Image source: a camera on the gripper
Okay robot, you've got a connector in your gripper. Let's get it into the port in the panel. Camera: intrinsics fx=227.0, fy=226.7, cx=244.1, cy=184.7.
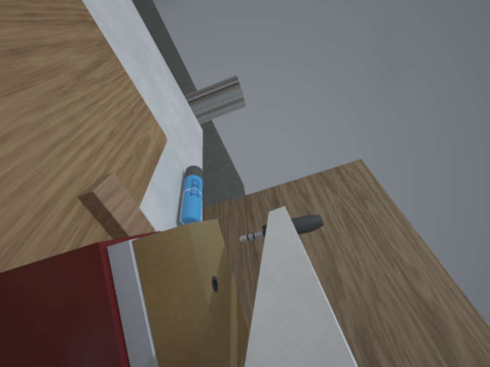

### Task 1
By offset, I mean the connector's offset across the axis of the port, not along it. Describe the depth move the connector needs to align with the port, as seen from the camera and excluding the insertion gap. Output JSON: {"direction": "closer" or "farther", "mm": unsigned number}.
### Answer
{"direction": "closer", "mm": 24.3}
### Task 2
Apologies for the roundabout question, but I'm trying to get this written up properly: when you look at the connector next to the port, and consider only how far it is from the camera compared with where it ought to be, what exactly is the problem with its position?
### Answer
It's too far from the camera
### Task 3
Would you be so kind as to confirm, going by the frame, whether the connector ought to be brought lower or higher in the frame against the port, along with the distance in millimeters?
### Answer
Lower, 17.8 mm
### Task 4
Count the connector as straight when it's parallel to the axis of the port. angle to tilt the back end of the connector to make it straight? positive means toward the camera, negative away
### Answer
+6°
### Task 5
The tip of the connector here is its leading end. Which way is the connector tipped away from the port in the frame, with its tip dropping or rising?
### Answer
rising
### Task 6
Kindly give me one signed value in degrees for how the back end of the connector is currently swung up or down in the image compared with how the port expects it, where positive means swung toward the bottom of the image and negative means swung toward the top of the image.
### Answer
+2°
